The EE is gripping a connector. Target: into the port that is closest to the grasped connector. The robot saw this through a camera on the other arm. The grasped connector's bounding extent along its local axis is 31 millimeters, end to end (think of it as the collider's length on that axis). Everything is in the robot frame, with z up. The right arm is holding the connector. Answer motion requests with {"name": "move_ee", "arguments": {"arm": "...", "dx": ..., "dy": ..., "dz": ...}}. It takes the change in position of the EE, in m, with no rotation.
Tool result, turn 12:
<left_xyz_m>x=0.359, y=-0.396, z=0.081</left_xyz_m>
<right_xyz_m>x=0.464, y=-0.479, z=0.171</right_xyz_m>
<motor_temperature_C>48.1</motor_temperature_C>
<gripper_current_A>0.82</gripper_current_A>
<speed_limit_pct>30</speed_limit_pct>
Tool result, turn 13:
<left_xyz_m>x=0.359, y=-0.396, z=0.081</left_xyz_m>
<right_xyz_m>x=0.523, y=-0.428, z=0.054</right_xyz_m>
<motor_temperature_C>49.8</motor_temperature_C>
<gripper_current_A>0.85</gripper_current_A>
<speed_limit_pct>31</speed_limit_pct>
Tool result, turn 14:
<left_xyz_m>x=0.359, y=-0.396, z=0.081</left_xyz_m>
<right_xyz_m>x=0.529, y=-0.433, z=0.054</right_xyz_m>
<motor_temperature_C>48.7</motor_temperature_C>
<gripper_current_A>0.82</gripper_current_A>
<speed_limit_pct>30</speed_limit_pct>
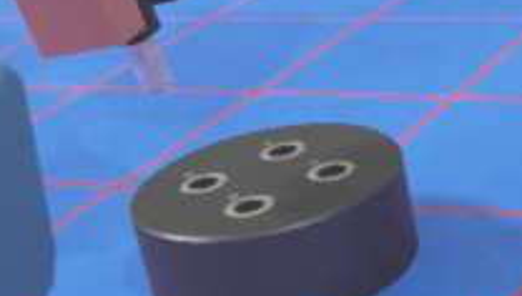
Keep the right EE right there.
{"name": "move_ee", "arguments": {"arm": "right", "dx": 0.000, "dy": 0.000, "dz": 0.000}}

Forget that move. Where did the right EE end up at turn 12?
x=0.464, y=-0.479, z=0.171
